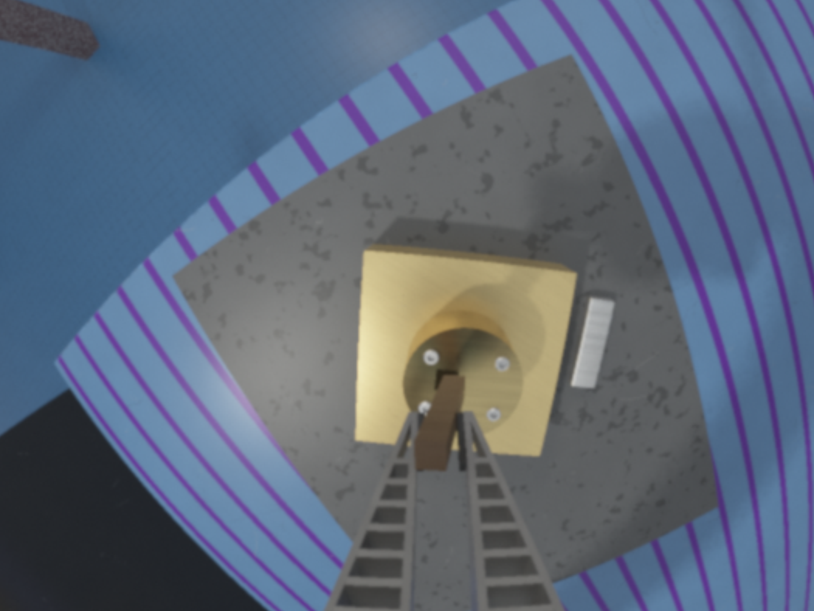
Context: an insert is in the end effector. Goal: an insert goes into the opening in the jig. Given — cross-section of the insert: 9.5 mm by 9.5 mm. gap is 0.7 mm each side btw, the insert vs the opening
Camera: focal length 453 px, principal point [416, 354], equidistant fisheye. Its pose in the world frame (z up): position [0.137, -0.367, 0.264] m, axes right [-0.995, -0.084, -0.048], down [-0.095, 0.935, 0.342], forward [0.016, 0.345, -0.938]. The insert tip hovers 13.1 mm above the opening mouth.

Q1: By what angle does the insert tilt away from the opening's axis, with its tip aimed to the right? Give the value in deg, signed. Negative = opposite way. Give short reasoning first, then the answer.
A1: Tip at [454, 385]
50 mm back along its center line: [441, 424]
If it were straight, that would be at [458, 443]
The difference has a component of 16.1 px to the left
At about 2.89 px/mm, that's 16.1 / 2.89 = 5.6 mm
Its tail end leans asin(5.6 / 50) = 6° that way, so its tip points to the right
Final answer: +6
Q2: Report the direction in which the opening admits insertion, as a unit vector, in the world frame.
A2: [0.00, 0.00, -1.00]
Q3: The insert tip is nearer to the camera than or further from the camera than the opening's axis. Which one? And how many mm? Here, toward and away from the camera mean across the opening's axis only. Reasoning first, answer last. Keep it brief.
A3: Tip at [454, 385], opening at [446, 380]
Gap along the axis ≈ 13.1 mm
Pushed straight in, it lands at [453, 374]
Its miss has a component of 5.5 px nearer to the camera
Scale that way ≈ 1.93 px/mm
Offset = 5.5 / 1.93 = 2.8 mm
Final answer: 2.8 mm nearer
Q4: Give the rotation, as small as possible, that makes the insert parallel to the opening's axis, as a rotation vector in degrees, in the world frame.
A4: [-7, -8, 0]
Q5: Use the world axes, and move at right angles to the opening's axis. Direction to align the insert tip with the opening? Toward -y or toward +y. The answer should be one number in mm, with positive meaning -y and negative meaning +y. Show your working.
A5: Move to the right ≈ -3.5 mm, along [-0.99, -0.16, 0.00]
Move further from the camera ≈ 2.9 mm, along [-0.16, 0.99, 0.00]
y: -3.5 × -0.16 + 2.9 × 0.99 = 3.4 mm
Final answer: -3.4
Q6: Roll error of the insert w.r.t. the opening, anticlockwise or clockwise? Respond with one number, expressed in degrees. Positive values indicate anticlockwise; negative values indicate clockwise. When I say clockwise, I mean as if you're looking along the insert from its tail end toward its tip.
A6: +6
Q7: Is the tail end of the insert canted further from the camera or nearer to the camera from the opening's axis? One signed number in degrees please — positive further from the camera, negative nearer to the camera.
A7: -9
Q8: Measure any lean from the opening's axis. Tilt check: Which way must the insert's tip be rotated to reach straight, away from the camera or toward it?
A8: The tip must be rotated 9° toward the camera.
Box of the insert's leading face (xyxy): [443, 375, 465, 396]
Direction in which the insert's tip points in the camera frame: [0.17, -0.20, 0.96]
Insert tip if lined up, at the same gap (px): [446, 391]
